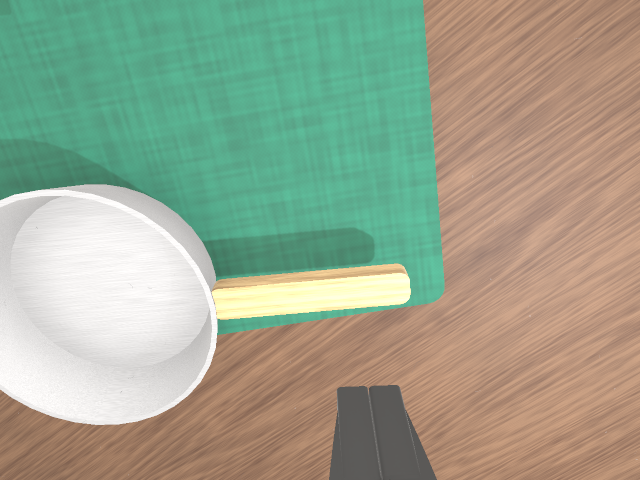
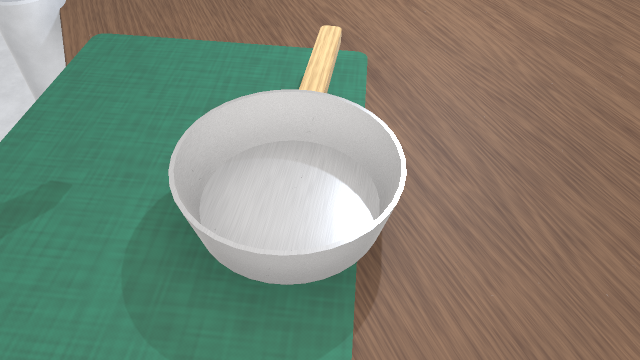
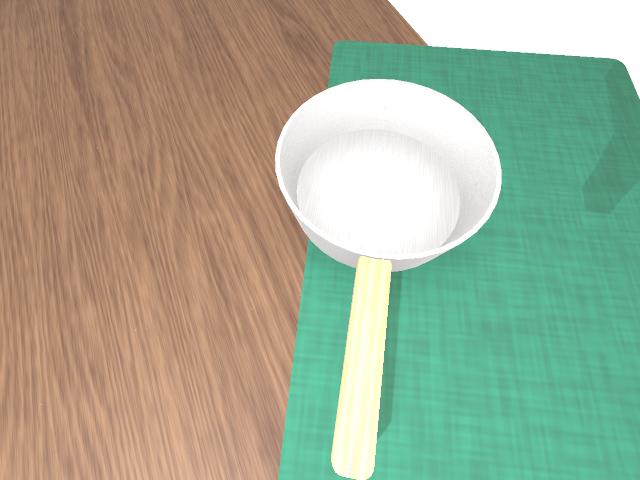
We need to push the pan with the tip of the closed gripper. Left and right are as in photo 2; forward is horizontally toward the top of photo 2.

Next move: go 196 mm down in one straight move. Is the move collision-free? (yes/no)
yes
